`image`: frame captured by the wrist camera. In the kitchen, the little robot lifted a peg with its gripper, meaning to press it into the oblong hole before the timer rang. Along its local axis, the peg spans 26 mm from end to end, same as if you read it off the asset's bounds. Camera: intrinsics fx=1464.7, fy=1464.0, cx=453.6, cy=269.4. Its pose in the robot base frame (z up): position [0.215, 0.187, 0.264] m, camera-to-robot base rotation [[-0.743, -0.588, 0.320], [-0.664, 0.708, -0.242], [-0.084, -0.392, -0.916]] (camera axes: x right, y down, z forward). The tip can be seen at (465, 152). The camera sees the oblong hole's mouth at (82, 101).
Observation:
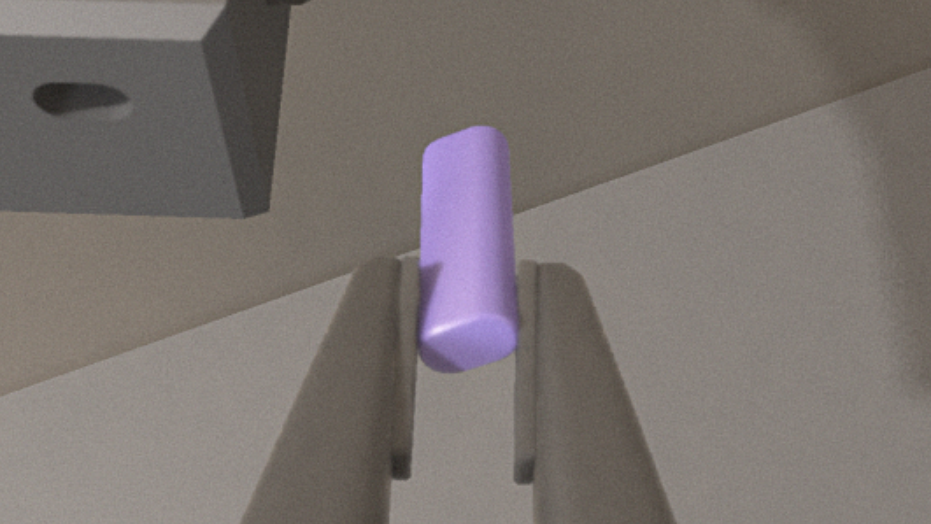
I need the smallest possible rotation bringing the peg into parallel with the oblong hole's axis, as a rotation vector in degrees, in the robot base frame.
[-18, -15, -4]
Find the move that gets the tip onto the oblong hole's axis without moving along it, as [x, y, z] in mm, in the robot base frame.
[26.3, 21.9, 3.7]
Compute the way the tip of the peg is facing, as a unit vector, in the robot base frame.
[0.62, -0.63, -0.47]
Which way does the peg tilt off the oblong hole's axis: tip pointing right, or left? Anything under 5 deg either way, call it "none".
none
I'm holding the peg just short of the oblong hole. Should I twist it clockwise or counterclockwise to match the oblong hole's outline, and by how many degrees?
Clockwise, 24 degrees.
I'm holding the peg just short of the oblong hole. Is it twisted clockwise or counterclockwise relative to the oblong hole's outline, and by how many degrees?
Counterclockwise, 24 degrees.
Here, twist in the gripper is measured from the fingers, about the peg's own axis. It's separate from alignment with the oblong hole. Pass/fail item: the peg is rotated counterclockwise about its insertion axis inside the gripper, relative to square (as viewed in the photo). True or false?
True
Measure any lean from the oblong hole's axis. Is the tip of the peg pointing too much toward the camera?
No
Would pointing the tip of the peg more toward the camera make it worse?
No
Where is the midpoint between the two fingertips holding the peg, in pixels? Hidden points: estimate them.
(468, 273)
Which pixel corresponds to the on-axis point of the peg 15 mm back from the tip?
(467, 257)
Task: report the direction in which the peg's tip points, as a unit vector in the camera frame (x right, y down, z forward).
[0.00, -0.62, 0.78]
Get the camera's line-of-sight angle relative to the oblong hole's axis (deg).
57
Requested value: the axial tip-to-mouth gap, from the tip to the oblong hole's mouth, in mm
3.6
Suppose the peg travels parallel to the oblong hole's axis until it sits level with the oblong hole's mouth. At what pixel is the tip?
(466, 118)
